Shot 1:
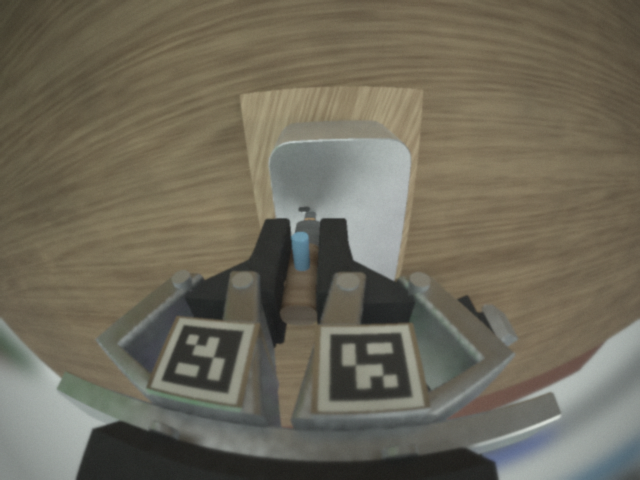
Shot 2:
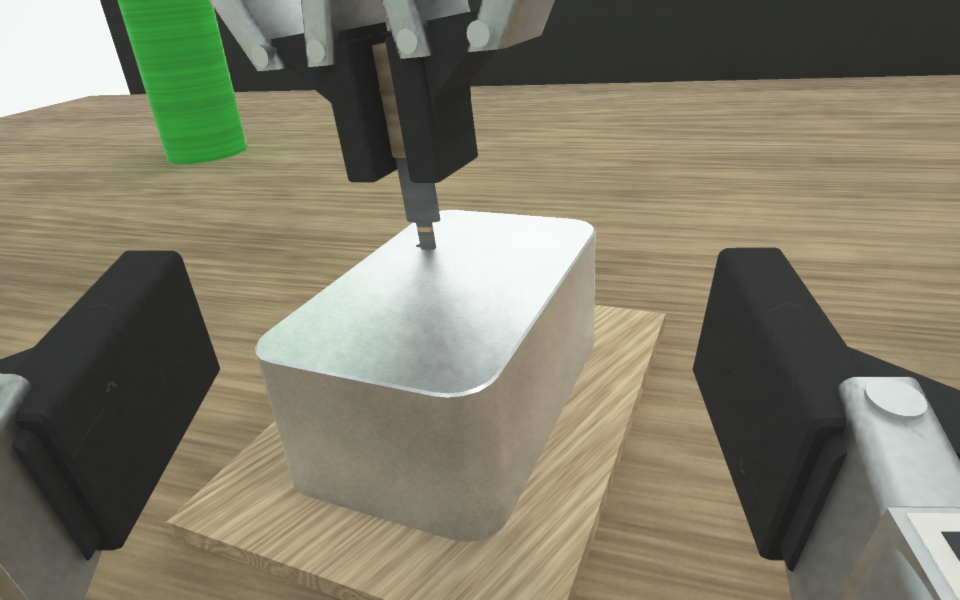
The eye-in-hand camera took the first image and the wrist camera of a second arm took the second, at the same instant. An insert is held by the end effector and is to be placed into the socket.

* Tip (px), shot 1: [310, 214]
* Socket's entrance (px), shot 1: [304, 209]
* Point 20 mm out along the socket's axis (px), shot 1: [302, 241]
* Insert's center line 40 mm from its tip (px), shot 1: [301, 293]
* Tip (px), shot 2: [428, 248]
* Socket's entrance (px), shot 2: [424, 245]
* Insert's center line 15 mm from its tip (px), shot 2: [418, 189]
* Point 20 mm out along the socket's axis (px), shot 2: [414, 167]
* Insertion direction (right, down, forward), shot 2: [0.08, 0.88, 0.47]
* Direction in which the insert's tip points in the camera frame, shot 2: [0.12, 0.89, 0.44]
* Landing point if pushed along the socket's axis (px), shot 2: [428, 249]
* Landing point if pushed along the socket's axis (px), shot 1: [310, 213]
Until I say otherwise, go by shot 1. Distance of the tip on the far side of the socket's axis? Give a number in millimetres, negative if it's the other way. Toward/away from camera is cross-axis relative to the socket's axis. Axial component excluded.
2
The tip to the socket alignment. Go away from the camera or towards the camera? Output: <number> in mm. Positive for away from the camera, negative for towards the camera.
-2
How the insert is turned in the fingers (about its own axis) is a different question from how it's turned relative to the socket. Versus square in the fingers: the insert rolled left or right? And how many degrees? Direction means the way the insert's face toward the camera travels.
0°
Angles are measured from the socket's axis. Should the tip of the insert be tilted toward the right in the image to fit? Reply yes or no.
no
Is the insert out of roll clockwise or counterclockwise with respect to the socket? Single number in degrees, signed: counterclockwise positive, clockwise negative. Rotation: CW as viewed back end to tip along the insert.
-1
